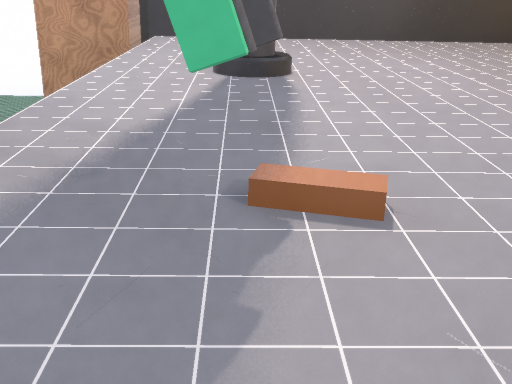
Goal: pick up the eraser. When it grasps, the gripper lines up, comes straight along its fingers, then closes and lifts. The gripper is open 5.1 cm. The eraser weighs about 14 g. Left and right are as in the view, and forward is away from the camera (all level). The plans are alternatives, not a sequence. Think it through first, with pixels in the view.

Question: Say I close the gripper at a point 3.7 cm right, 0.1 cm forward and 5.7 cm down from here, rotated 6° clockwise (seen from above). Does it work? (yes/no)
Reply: Open fingertips: [312, 207] and [334, 170]
Their height above the table: 0.8 cm
Way in: clear.
The fingers overlap it by 0.9 cm from their tips.
Width at the pads: 2.4 cm
Once gripped, the pads press on it head-on.
Weight: about 14 g
Center of mass: [318, 190]
The pads can hold that.
Answer: yes

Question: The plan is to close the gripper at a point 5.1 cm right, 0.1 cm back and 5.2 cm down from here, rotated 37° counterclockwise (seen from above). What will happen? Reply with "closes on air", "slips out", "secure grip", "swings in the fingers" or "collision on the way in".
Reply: Open fingertips: [327, 161] and [395, 196]
Their height above the table: 1.4 cm
Way in: clear.
The fingers overlap it by 0.3 cm from their tips.
They meet a corner or a slope.
That's too steep for friction to hold.
Answer: slips out

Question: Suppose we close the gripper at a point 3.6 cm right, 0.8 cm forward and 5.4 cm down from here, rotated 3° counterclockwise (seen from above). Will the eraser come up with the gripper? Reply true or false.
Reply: Open fingertips: [317, 194] and [322, 159]
Their height above the table: 1.1 cm
Way in: clear.
The fingers overlap it by 0.5 cm from their tips.
Width at the pads: 2.4 cm
Once gripped, the pads press on it about 5° from head-on.
Weight: about 14 g
Center of mass: [318, 190]
The pads can hold that.
Answer: true

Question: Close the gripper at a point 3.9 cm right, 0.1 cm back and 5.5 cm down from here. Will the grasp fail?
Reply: Open fingertips: [325, 204] and [334, 166]
Their height above the table: 1.1 cm
Way in: clear.
The fingers overlap it by 0.6 cm from their tips.
Width at the pads: 2.3 cm
Once gripped, the pads press on it head-on.
Weight: about 14 g
Center of mass: [318, 190]
The pads can hold that.
Answer: No

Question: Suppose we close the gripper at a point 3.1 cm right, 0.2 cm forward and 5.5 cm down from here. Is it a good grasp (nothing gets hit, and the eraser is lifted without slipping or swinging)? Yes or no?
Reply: Open fingertips: [302, 201] and [315, 164]
Their height above the table: 1.1 cm
Way in: clear.
The fingers overlap it by 0.6 cm from their tips.
Width at the pads: 2.3 cm
Once gripped, the pads press on it head-on.
Weight: about 14 g
Center of mass: [318, 190]
The pads can hold that.
Answer: Yes

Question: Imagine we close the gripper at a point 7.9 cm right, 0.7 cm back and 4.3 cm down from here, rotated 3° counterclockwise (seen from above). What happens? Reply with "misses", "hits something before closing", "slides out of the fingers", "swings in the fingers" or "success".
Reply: Open fingertips: [438, 184] and [421, 148]
Their height above the table: 2.2 cm
Way in: clear.
Between the pads: nothing. They close 1.7 cm to the side of it.
Answer: misses
